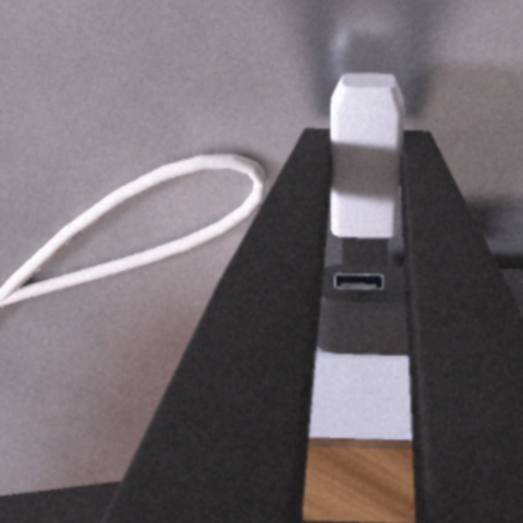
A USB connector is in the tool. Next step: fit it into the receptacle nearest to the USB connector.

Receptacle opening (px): (358, 281)
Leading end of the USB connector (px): (364, 261)
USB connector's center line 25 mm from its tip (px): (366, 184)
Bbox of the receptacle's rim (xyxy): [335, 274, 381, 288]
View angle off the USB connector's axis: 49°
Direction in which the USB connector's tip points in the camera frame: [-0.01, 0.83, 0.56]
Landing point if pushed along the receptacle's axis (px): (363, 279)
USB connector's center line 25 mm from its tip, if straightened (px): (366, 185)

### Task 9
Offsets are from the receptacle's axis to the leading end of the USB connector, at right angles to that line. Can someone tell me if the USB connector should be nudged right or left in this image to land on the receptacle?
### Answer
It should be nudged left.

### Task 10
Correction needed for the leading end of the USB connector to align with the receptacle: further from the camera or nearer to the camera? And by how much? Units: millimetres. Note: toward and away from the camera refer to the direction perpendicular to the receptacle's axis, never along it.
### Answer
Nearer, 1 mm

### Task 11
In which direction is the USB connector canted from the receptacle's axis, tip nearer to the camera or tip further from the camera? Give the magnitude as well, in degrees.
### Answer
Nearer, 1°

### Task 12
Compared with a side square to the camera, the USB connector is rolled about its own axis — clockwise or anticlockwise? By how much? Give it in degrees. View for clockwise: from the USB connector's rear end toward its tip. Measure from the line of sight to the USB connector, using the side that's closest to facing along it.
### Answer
0°
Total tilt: 1°
